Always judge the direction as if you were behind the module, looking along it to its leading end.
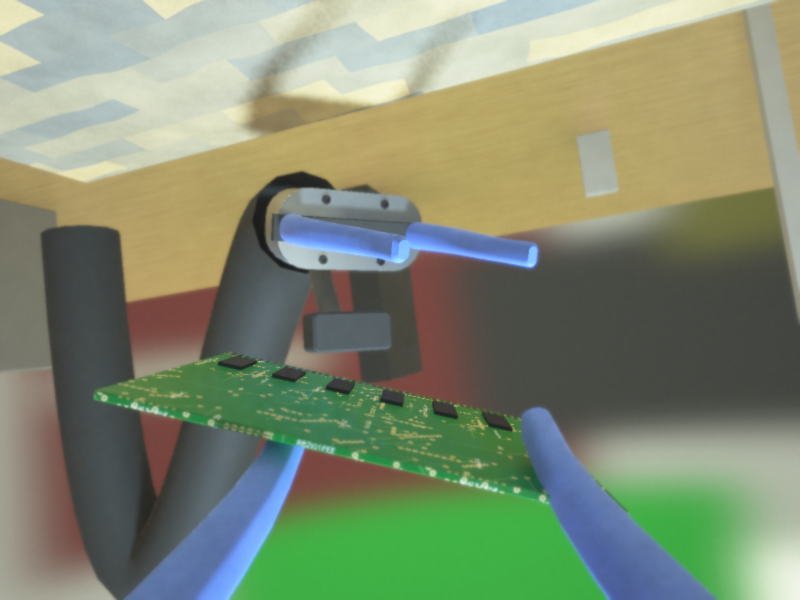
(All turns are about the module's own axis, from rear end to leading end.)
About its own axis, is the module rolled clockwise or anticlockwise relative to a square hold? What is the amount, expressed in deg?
13° clockwise

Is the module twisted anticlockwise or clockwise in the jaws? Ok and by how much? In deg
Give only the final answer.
13° clockwise
